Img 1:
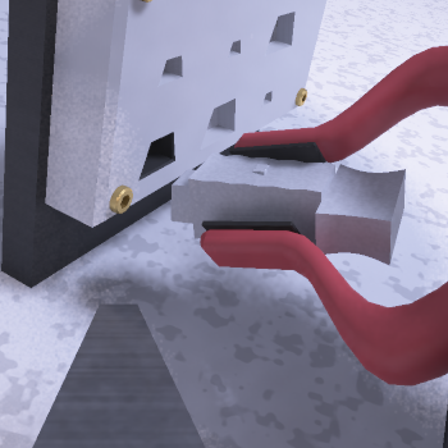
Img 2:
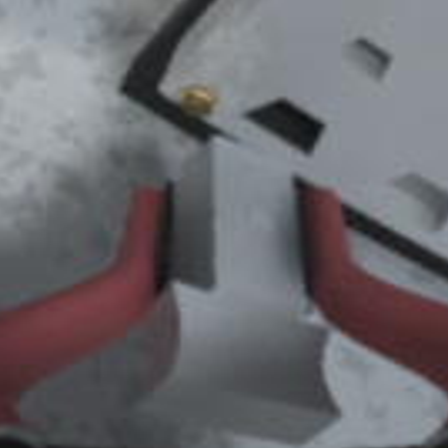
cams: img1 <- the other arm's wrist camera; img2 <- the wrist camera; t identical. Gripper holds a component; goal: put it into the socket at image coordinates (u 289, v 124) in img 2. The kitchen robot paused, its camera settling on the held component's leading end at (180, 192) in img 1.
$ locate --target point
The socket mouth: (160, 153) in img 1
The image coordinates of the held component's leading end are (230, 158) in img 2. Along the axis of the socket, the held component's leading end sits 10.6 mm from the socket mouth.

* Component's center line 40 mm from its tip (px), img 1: (378, 212)
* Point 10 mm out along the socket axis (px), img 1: (198, 170)
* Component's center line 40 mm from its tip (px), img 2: (239, 388)
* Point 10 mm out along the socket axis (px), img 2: (277, 171)
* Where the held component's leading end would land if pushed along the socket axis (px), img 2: (245, 108)
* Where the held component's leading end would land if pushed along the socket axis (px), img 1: (139, 173)
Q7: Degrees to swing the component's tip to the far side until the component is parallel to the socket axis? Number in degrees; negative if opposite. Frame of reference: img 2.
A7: -10.1
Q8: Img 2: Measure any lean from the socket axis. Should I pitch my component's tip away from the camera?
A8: No.
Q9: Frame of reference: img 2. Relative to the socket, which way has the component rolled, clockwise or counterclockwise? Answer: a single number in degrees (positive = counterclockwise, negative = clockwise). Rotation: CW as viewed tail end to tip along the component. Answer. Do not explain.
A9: 3.3
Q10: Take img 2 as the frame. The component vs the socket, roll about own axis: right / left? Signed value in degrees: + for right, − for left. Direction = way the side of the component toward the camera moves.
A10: -3.3
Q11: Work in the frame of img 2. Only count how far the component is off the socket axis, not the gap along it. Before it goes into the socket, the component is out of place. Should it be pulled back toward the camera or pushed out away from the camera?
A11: Pushed out
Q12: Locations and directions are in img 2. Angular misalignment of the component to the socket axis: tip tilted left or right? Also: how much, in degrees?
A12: Left, 13.5°
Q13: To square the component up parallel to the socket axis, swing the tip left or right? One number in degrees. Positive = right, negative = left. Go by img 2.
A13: 13.5
